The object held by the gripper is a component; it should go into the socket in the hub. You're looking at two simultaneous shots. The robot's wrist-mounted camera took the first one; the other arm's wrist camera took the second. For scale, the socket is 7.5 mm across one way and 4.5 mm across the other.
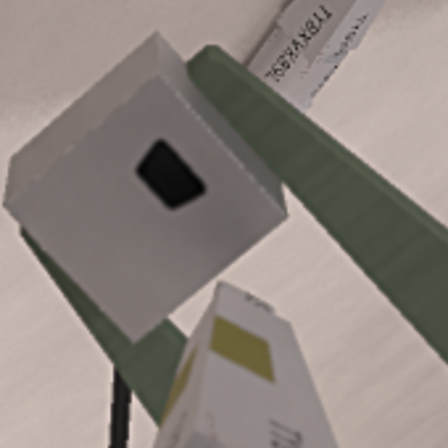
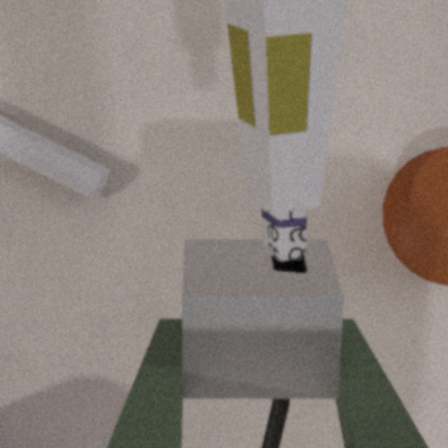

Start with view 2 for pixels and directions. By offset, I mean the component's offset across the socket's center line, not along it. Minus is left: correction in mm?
0.9 mm
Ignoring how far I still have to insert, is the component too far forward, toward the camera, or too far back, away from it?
It's too far forward.
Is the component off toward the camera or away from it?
toward
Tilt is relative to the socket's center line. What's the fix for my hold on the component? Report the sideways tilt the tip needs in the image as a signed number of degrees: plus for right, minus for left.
-2°
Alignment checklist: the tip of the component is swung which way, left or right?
right
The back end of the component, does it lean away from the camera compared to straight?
Yes
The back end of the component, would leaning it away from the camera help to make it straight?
No
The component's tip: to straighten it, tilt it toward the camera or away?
Away, by 2°.
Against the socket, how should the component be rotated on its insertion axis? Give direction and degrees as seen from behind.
Clockwise 20°
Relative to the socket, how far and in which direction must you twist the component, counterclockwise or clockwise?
Twist it 20° clockwise.
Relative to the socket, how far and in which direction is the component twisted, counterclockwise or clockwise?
It's twisted 20° counterclockwise.
